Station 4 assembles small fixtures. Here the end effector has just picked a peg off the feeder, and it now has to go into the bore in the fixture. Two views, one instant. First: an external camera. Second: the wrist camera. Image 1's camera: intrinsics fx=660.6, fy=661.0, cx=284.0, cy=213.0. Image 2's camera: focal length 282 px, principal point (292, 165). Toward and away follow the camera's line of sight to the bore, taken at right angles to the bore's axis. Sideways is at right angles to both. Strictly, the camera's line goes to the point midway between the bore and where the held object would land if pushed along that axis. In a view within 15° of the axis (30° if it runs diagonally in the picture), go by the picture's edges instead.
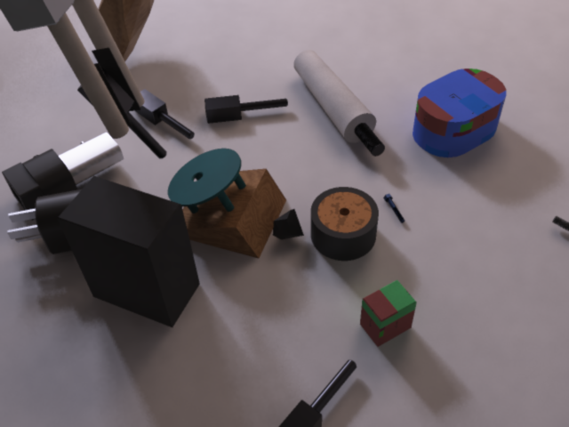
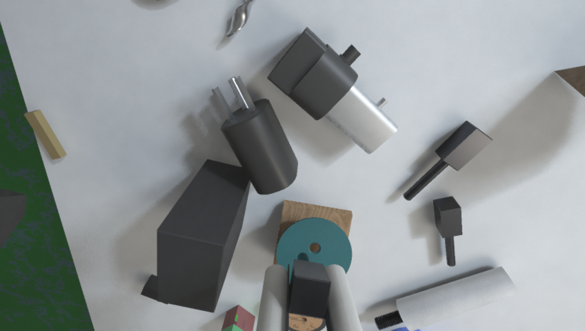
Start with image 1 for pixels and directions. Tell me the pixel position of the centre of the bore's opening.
(197, 176)
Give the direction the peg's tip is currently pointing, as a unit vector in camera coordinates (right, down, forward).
[0.57, 0.65, 0.51]
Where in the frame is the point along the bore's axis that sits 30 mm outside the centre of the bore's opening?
(171, 137)
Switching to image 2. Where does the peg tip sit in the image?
(302, 257)
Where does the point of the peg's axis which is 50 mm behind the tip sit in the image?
(308, 290)
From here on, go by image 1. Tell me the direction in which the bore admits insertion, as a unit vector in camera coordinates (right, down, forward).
[0.40, 0.69, 0.60]
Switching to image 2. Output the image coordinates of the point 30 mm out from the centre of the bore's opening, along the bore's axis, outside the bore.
(319, 271)
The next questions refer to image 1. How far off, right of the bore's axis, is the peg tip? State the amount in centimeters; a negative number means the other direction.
-0.91
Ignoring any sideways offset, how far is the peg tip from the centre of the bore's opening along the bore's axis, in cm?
2.46 cm
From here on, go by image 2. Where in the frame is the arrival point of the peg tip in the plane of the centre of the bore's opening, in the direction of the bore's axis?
(301, 240)
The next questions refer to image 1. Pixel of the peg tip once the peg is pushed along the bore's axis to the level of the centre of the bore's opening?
(185, 187)
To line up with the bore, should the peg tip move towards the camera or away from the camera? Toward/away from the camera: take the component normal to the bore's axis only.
Away
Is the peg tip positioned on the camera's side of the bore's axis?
Yes
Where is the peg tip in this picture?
(164, 156)
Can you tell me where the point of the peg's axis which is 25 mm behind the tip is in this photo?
(132, 123)
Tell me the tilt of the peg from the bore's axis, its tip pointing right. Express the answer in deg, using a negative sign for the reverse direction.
8.9
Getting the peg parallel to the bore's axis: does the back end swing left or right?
Right
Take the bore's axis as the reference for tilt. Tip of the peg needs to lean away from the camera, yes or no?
Yes
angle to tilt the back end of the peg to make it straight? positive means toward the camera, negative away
+7.2°
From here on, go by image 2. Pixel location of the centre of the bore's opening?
(314, 248)
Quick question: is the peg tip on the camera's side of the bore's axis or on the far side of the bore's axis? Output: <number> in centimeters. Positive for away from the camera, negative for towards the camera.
-0.62
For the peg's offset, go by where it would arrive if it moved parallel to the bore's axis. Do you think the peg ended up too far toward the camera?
Yes
